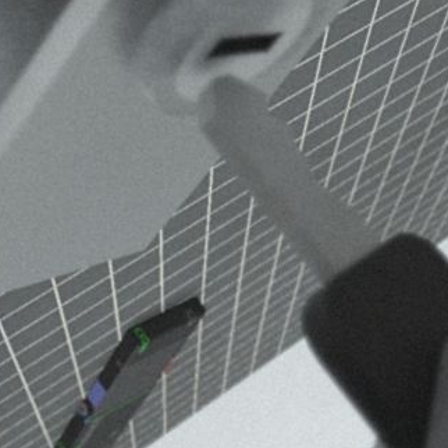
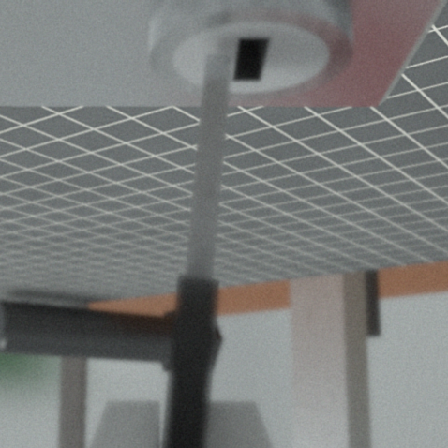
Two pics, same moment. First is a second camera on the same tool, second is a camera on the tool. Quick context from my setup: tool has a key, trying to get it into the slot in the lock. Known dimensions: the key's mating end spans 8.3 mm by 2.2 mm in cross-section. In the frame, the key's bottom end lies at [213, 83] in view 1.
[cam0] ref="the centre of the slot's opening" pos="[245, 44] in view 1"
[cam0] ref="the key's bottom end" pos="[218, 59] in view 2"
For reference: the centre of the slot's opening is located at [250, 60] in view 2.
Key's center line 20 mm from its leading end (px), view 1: [357, 265]
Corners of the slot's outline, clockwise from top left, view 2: [238, 37], [270, 37], [260, 80], [232, 80]
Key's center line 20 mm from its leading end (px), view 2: [197, 284]
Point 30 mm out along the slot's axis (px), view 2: [254, 388]
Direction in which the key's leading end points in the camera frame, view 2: [0.09, -0.99, 0.07]
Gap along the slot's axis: 0.001 m
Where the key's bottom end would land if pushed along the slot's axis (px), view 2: [218, 45]
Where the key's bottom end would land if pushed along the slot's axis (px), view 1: [204, 71]
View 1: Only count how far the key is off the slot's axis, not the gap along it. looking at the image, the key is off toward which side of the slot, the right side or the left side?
the left side
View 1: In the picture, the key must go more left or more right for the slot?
More right
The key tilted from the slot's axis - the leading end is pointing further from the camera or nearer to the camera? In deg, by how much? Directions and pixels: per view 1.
9° nearer
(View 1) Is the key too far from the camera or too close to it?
Too close to the camera, by 1 mm.
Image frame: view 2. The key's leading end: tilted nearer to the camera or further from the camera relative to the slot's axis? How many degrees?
7° nearer
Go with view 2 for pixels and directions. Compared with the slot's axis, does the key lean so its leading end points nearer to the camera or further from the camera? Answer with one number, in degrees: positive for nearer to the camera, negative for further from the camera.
7
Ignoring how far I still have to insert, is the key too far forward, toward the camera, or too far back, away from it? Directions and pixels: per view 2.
It's too far forward.
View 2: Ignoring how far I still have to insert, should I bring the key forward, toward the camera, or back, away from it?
I should bring it back.
